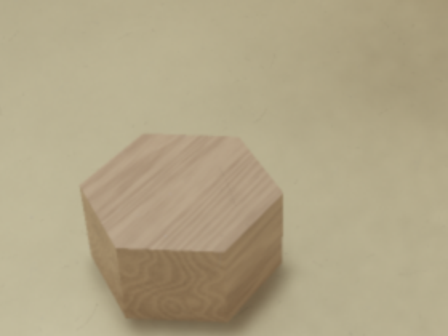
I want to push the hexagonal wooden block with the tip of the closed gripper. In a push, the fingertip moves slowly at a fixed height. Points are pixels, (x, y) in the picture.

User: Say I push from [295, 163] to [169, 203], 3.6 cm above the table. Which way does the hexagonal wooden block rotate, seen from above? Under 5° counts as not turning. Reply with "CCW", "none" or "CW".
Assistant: none

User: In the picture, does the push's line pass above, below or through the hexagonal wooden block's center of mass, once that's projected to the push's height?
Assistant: Through it

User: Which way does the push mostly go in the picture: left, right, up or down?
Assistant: left
